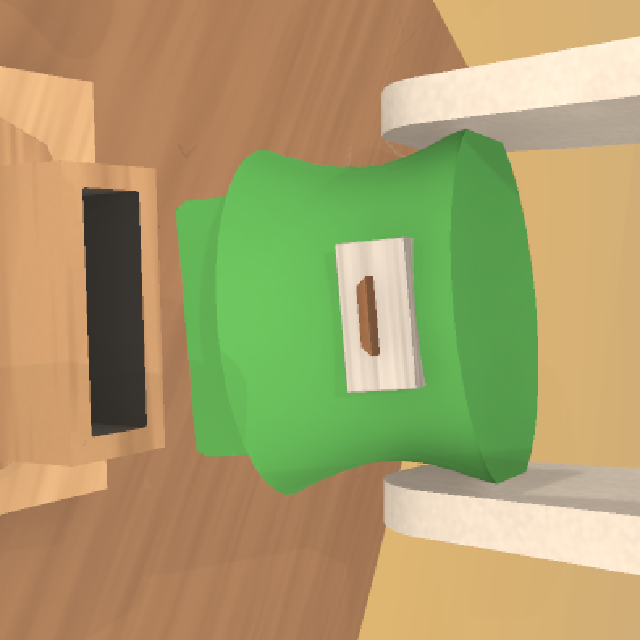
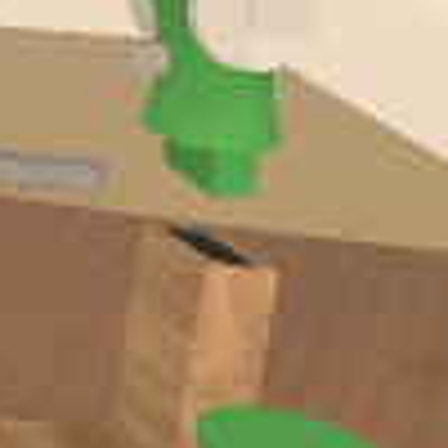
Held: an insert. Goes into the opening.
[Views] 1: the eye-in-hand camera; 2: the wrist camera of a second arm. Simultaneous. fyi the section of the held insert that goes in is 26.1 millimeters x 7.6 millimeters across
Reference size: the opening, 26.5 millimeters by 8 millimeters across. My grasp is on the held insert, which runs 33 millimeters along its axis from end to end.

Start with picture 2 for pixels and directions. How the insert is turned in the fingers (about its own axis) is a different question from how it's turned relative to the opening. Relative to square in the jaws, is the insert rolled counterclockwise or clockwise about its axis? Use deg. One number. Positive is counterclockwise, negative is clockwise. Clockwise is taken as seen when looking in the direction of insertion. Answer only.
+2
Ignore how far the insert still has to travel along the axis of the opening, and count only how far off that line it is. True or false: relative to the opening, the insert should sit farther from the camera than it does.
False
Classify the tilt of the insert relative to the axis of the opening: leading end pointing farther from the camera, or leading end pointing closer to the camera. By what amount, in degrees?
6 deg farther
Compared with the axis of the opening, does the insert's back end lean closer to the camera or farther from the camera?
closer
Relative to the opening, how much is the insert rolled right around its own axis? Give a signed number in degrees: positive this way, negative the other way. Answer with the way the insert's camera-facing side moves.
0
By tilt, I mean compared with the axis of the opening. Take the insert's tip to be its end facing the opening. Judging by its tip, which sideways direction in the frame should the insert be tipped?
Left
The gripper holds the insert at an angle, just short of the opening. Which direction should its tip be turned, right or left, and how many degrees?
Left, 5 degrees
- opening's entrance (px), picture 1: (115, 311)
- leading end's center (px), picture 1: (206, 327)
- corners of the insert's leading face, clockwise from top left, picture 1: (175, 209), (216, 211), (236, 439), (196, 450)
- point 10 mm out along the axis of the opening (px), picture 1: (184, 310)
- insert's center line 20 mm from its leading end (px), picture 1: (377, 314)
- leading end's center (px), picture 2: (207, 179)
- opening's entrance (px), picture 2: (208, 246)
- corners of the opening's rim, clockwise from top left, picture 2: (162, 228), (202, 231), (258, 265), (214, 262)
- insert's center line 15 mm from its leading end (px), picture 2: (212, 95)
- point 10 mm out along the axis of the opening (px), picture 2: (217, 191)
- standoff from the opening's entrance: 12 mm
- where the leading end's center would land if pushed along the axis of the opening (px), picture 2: (196, 243)
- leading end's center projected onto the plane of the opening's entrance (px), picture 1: (126, 327)
